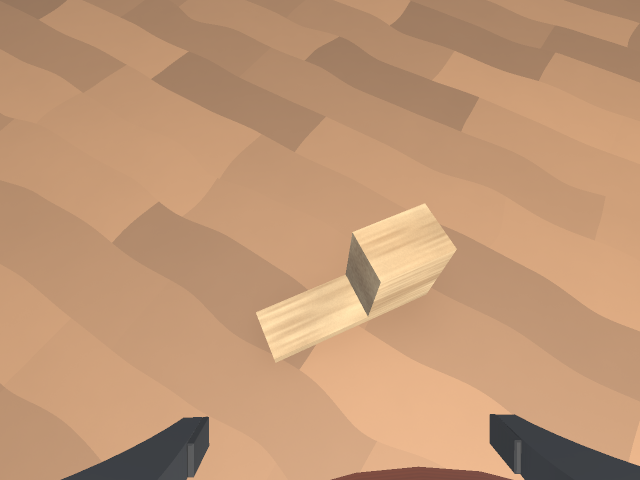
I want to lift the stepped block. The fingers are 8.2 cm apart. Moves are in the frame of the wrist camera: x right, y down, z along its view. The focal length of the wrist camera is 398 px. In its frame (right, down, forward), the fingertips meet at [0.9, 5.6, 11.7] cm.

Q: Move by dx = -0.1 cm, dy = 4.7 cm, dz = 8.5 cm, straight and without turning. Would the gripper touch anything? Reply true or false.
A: false

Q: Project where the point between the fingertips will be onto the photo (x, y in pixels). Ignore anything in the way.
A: [335, 441]

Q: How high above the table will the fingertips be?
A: 4.0 cm
